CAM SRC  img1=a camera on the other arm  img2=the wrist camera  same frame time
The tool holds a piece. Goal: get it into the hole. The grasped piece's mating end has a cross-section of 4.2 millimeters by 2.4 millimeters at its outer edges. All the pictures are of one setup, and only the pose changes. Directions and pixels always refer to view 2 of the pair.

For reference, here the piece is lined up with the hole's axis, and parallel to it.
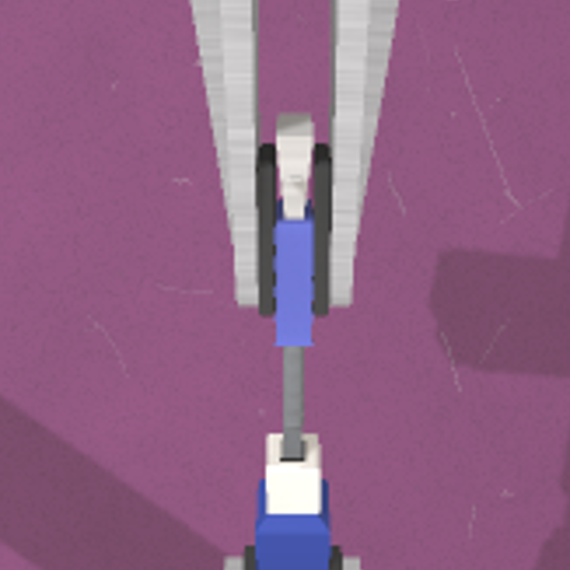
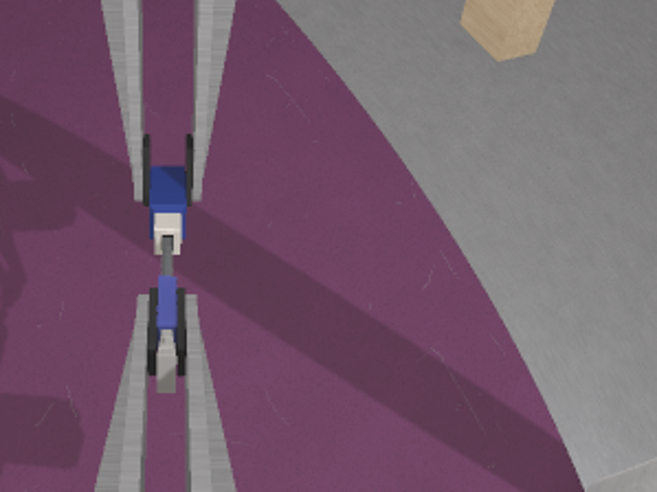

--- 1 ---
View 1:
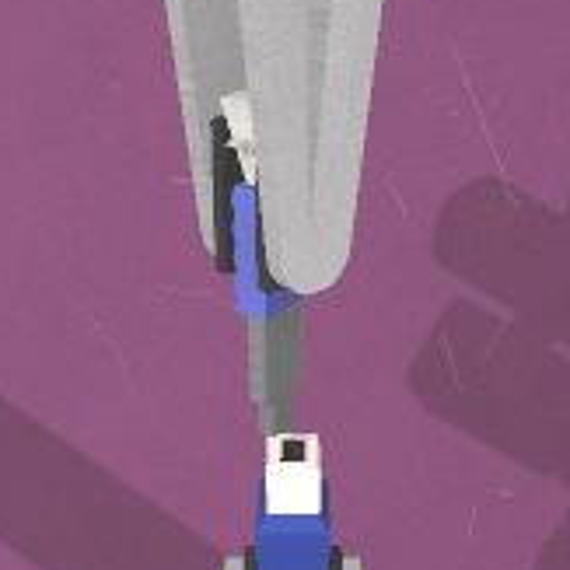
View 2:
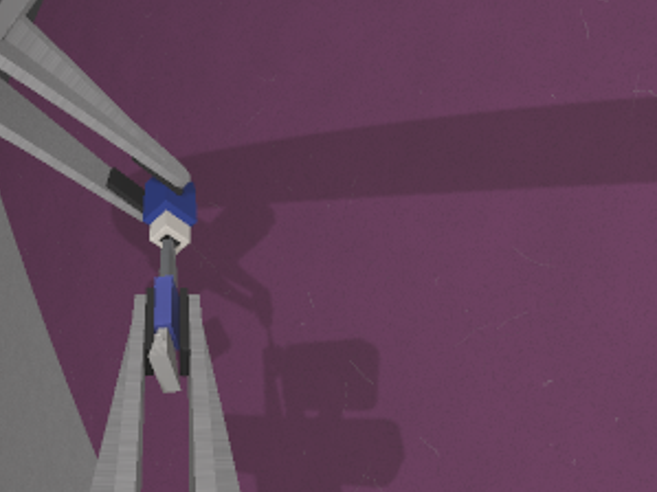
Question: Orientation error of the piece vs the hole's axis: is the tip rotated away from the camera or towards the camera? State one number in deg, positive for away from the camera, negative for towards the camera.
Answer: +1
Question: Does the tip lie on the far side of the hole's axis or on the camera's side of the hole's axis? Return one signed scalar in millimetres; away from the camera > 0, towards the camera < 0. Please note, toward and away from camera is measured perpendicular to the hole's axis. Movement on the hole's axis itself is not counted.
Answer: -2.7
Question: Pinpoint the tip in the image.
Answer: (169, 245)
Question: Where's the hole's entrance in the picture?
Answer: (170, 241)
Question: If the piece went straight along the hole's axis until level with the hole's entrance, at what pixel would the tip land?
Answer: (169, 233)

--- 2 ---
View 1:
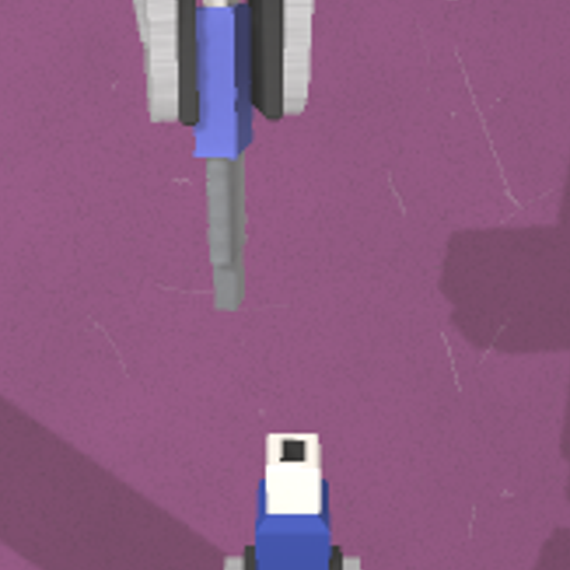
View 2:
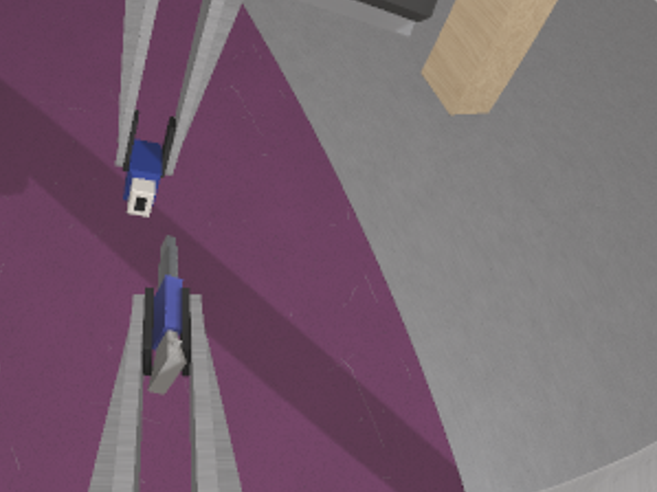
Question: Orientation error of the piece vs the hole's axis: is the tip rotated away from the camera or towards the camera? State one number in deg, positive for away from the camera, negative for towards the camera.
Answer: -2
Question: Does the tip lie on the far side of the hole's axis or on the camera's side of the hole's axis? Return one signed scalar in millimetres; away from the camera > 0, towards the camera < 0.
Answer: -5.4
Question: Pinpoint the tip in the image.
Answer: (168, 241)
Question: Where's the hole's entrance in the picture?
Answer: (140, 204)
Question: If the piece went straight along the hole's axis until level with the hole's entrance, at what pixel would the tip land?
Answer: (168, 190)

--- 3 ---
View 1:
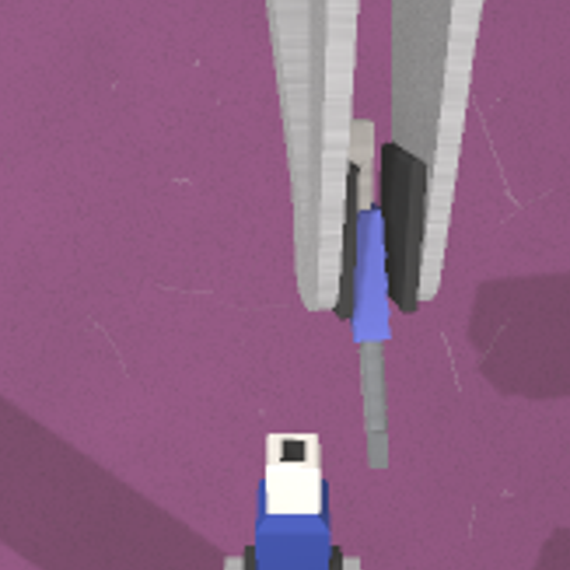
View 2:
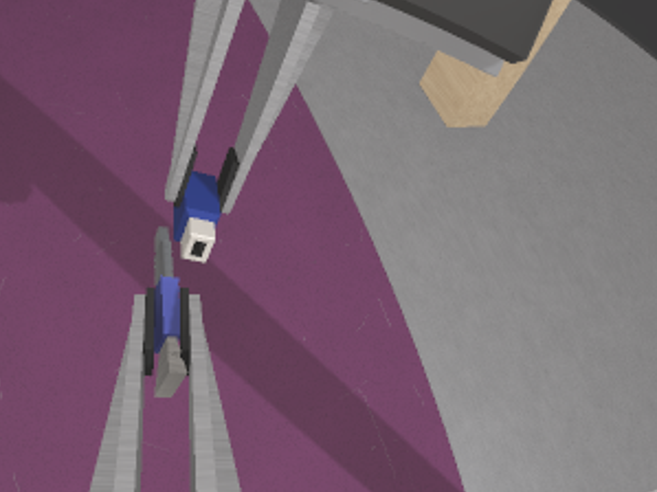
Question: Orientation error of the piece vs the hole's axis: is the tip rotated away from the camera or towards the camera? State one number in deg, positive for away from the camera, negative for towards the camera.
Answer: -11
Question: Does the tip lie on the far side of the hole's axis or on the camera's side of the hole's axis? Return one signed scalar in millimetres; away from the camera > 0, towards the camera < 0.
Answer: -6.3
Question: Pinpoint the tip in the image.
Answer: (161, 232)
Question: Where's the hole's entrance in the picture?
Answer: (198, 249)
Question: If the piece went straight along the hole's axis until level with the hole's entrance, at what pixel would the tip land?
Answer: (161, 230)

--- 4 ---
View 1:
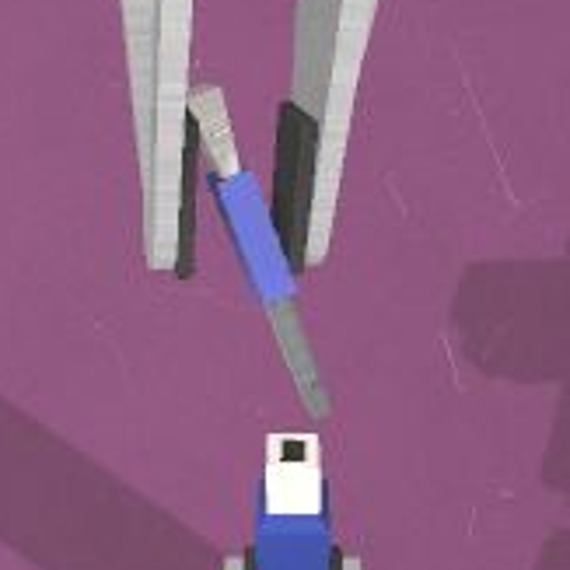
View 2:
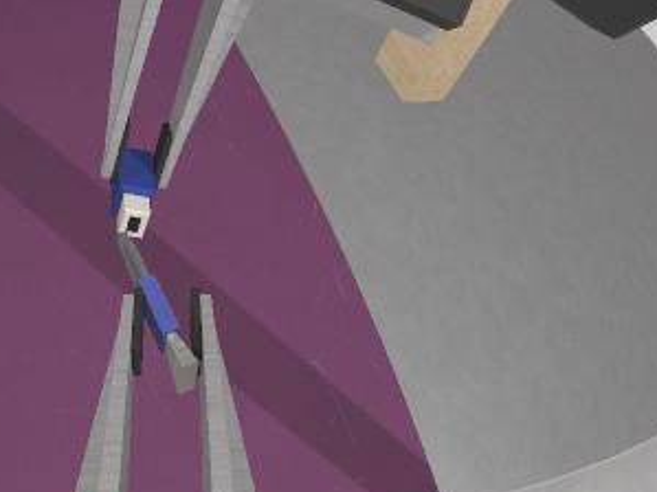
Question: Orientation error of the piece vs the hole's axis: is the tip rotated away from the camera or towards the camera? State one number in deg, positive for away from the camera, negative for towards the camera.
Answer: -8
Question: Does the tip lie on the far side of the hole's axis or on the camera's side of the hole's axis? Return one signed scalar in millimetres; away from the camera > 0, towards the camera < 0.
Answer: -1.0
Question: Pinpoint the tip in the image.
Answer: (122, 237)
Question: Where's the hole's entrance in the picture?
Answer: (133, 224)
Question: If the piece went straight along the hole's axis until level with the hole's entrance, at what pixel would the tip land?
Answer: (121, 222)

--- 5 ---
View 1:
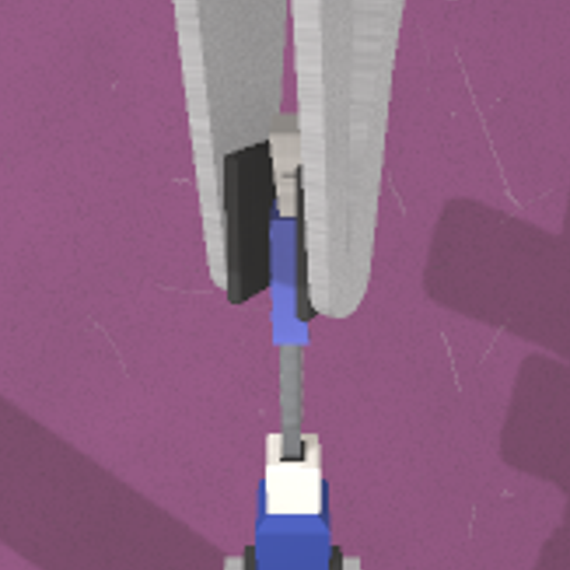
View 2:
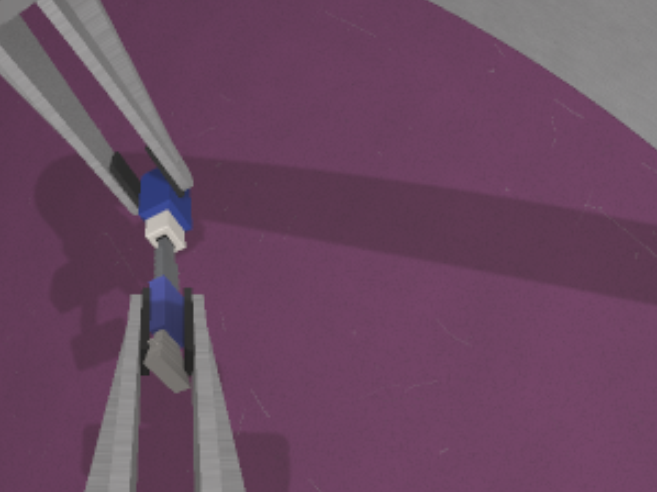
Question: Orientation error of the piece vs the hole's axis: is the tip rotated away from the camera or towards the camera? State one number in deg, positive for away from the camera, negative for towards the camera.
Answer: 0
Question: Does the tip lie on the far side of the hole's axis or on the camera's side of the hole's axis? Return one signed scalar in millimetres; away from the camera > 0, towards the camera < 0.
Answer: 0.0
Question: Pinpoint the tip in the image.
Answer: (166, 243)
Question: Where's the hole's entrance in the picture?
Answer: (165, 242)
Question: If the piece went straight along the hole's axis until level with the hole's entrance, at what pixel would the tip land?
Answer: (166, 243)
